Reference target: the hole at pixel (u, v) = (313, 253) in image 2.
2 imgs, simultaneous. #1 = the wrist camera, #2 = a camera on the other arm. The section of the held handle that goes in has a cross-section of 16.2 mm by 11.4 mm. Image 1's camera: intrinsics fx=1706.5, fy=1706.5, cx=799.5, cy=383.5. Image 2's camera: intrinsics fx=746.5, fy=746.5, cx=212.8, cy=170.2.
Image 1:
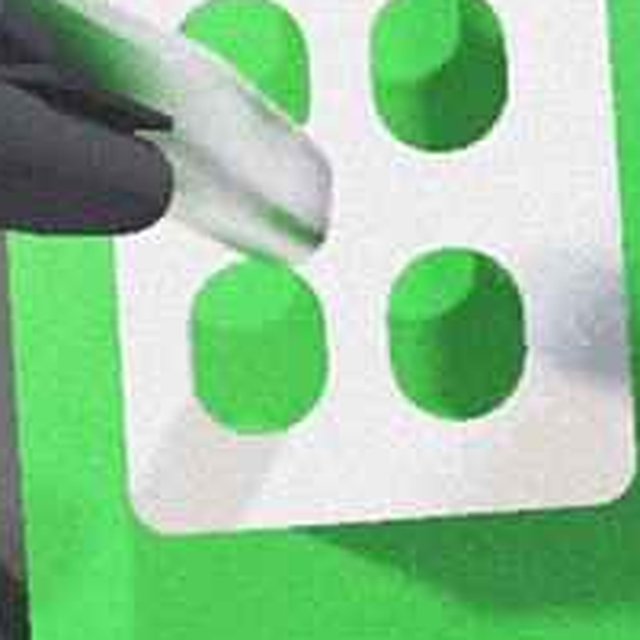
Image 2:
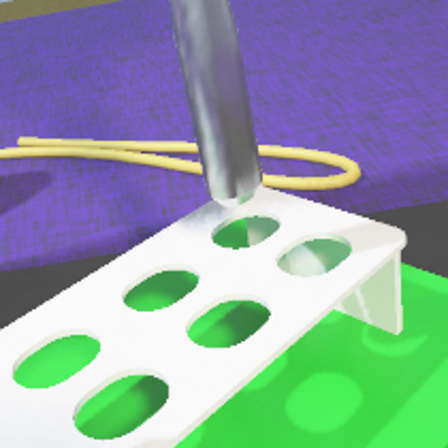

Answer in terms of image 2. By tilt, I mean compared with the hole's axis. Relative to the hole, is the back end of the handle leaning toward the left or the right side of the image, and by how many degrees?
Toward the left side, 2 degrees
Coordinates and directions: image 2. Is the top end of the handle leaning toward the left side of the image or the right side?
Left side
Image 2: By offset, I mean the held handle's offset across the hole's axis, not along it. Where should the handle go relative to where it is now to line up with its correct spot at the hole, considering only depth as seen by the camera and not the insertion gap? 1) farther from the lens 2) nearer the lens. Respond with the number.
1
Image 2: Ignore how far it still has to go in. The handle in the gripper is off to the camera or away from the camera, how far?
To the camera, 3 mm.
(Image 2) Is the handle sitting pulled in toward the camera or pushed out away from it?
Pulled in toward the camera, 3 mm.
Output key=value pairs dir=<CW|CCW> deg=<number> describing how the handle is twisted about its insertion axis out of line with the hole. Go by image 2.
dir=CW deg=6
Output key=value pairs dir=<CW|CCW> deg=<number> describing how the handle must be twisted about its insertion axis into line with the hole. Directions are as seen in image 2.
dir=CCW deg=6
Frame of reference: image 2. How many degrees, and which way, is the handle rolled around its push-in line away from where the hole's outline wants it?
6° clockwise.
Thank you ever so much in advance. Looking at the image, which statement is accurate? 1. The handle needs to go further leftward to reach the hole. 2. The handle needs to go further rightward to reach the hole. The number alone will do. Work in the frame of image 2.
2
